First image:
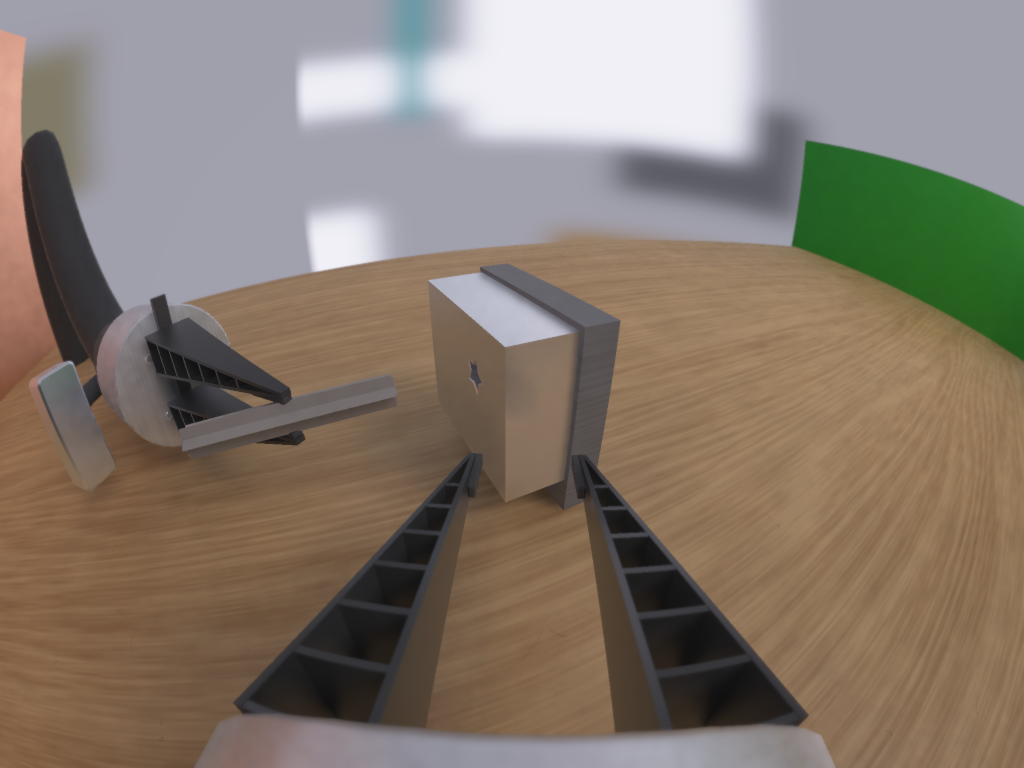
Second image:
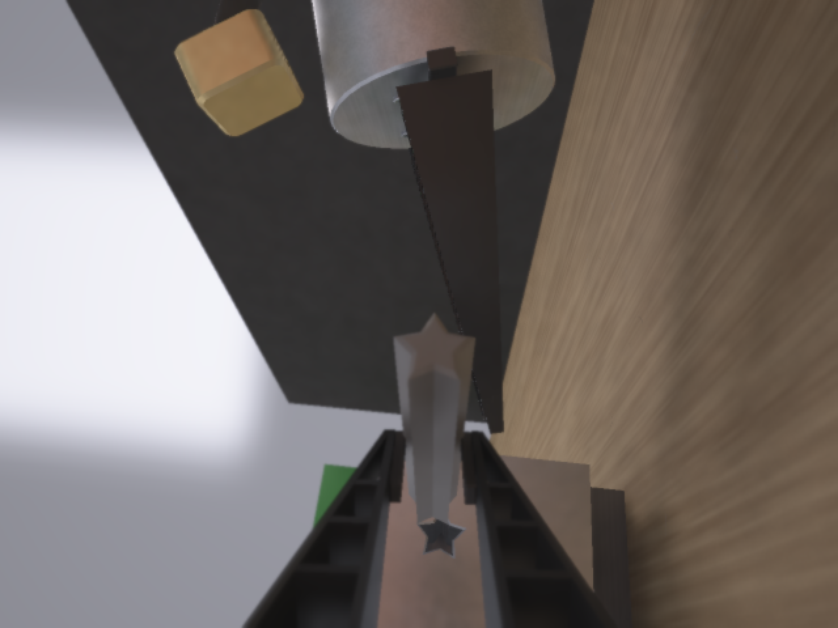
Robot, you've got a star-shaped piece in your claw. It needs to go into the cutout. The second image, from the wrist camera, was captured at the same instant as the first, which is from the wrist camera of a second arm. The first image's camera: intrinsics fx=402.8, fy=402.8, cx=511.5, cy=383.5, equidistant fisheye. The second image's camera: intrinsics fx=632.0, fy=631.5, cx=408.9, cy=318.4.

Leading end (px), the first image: (394, 388)
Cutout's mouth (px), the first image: (474, 375)
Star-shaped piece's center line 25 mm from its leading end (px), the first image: (330, 404)
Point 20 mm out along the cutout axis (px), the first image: (426, 386)
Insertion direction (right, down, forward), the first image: [0.89, -0.23, 0.40]
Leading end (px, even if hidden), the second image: (432, 503)
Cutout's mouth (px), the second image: (440, 534)
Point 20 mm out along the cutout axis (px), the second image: (441, 517)
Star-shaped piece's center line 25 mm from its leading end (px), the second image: (432, 473)
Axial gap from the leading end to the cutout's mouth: 33 mm
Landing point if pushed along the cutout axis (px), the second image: (432, 533)
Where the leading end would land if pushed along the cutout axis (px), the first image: (473, 369)
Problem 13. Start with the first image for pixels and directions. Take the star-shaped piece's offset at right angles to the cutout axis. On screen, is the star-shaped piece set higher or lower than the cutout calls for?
higher
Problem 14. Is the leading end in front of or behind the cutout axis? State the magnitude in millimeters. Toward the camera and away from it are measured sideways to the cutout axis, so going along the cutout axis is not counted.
1 mm in front
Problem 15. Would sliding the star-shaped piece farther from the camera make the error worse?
No
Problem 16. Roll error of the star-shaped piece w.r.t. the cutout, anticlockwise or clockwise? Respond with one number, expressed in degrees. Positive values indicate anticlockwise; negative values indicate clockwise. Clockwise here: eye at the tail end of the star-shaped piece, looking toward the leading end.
5.3
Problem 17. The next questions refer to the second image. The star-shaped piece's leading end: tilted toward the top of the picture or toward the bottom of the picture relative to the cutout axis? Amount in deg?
0.0°
